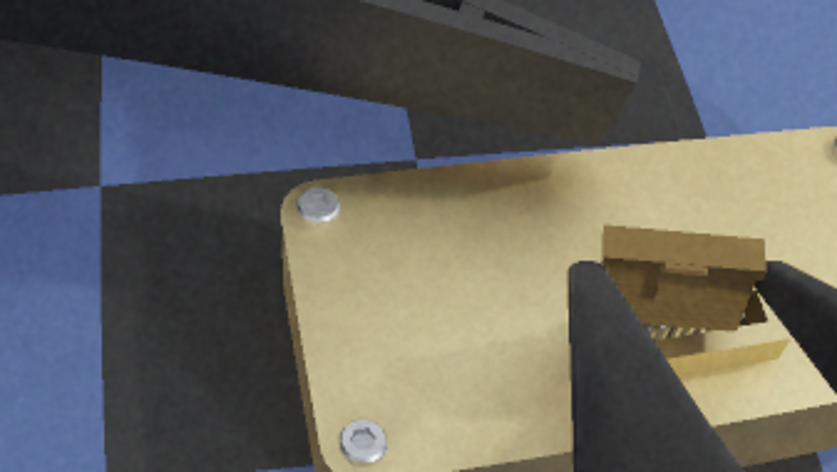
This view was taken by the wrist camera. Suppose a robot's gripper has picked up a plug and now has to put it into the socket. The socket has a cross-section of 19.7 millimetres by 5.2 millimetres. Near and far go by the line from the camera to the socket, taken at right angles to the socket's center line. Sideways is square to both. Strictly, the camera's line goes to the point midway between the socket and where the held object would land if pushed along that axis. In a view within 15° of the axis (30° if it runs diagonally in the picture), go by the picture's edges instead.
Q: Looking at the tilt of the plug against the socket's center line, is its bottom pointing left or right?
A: right
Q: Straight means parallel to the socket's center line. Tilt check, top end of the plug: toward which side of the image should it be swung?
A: Right
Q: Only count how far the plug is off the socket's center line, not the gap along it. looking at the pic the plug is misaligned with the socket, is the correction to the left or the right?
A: to the right
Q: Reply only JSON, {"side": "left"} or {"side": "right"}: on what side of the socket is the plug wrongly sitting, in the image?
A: {"side": "left"}
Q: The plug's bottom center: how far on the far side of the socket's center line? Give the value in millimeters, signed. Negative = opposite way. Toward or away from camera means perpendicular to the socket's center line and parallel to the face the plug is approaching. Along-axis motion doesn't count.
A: -3.6
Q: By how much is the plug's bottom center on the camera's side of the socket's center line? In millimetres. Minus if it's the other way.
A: 3.6
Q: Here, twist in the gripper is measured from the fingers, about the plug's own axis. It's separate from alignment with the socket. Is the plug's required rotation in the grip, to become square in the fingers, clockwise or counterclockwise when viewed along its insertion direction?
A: Counterclockwise
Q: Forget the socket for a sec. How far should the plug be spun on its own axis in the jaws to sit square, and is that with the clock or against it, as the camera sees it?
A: 6 degrees against the clock
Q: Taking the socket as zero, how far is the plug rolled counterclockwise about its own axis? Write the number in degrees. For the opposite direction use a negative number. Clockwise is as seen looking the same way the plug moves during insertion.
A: -18
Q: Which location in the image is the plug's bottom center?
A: (666, 313)
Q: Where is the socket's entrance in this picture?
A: (699, 315)
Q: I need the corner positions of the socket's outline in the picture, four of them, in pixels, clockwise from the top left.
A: (627, 309), (756, 290), (768, 321), (638, 342)
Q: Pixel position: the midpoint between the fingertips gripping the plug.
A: (678, 275)
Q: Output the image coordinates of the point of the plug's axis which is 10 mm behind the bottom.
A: (678, 270)
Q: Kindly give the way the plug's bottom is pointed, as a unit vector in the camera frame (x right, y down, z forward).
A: [0.00, 0.58, 0.82]
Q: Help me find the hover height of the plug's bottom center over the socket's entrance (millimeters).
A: 2.1
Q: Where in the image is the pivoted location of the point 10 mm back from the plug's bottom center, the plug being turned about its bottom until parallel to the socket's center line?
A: (686, 273)
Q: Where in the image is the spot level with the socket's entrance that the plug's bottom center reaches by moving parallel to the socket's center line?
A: (662, 321)
